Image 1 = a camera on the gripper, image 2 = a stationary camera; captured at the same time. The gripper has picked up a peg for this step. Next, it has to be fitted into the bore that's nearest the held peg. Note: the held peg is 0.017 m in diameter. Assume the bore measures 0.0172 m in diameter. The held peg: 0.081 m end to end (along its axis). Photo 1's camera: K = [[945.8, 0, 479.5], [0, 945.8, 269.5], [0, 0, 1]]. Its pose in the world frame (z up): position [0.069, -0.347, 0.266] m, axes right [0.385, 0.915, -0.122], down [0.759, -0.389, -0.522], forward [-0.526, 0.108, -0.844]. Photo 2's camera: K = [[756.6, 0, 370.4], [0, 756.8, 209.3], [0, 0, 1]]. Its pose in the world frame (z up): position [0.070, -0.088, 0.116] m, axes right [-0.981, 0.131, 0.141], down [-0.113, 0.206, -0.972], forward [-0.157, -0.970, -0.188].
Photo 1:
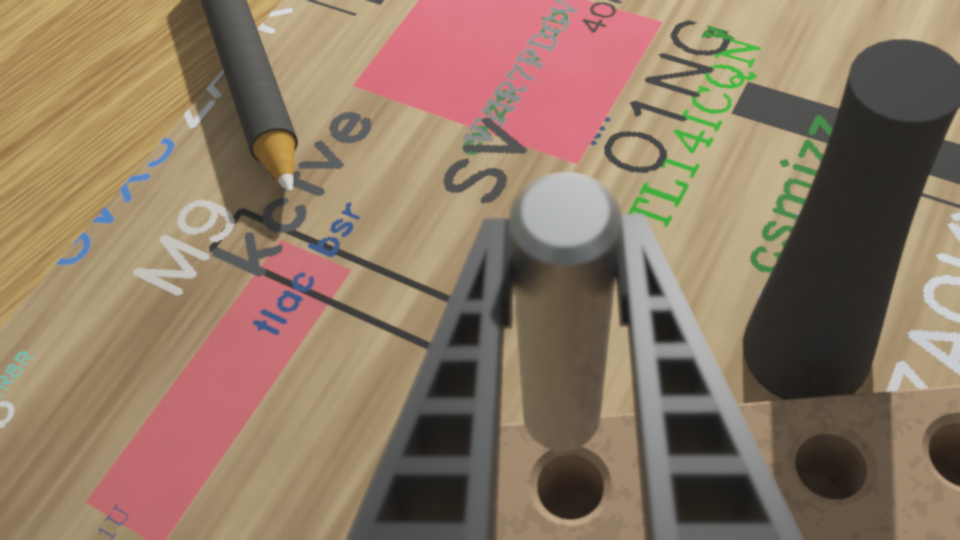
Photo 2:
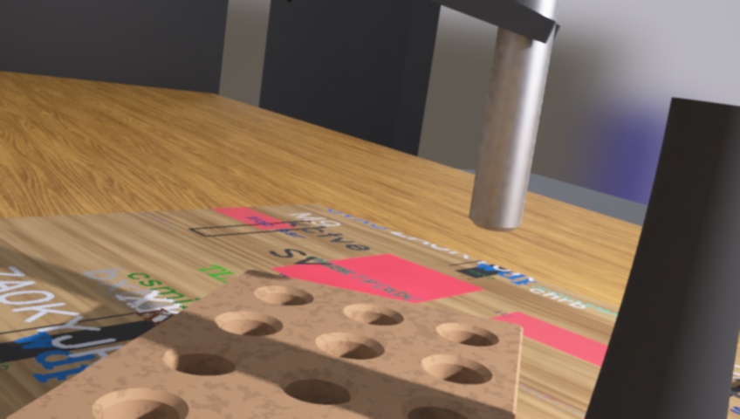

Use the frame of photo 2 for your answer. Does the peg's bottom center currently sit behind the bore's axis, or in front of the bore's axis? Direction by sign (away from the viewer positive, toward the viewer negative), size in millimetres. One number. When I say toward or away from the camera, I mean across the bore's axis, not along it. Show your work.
Photo 2: bottom at [493, 226], bore at [467, 334]
Photo 1: bottom at [561, 417], bore at [569, 484]
Let g be the gap along the axis, d the offset away from photo 2's camera, and s the offset to the right in photo 2
s ≈ 2.3 mm
In photo 2 it looks 35.8 mm out along the axis: 0.95 g + 0.32 d = 35.8
In photo 1 it looks 0.1 mm across the axis (right is positive): -1.0 d = 0.1
Solving: g = 37.7 mm, d = -0.1 mm
Answer: -0.1
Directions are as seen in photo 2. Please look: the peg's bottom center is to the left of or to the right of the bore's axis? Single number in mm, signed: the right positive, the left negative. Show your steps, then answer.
Bottom at [493, 226], bore at [467, 334]
Gap along the axis ≈ 37.8 mm
Pushed straight in, it lands at [474, 335]
Its miss has a component of 6.9 px to the right
Scale that way ≈ 3.03 px/mm
Offset = 6.9 / 3.03 = 2.3 mm
Answer: 2.3
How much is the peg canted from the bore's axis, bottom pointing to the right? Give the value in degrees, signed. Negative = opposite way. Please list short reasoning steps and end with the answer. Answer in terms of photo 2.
Bottom at [493, 226]
50 mm back along its center line: [519, 71]
If it were straight, that would be at [521, 71]
The difference has a component of 2.0 px to the left
At about 3.26 px/mm, that's 2.0 / 3.26 = 0.6 mm
Its back end leans asin(0.6 / 50) = 1° that way, so its bottom points to the right
Answer: 1
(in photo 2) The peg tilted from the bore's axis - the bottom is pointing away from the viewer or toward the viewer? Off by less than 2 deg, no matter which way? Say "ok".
away
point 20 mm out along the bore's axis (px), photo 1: [566, 456]
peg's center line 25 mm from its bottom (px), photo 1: [562, 369]
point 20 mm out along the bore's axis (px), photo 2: [477, 277]
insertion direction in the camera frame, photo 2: [-0.14, 0.97, 0.19]
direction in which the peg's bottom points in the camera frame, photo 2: [-0.12, 0.96, 0.24]
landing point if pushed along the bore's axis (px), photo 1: [569, 475]
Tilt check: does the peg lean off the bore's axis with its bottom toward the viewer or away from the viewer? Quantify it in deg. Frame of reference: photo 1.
1 deg away
